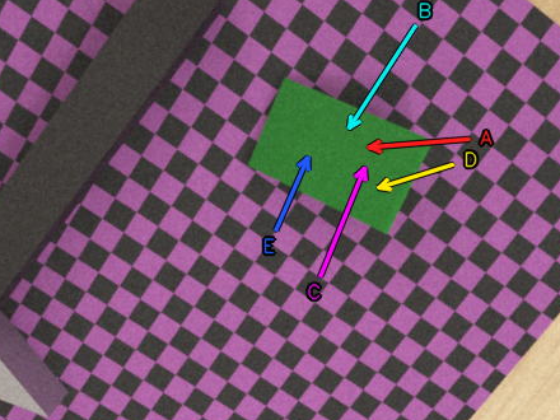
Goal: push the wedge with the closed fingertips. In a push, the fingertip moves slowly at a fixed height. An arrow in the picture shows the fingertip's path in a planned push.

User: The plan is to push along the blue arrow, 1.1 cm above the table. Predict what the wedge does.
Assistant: It slides, and turns clockwise by about 30° (seen from above).
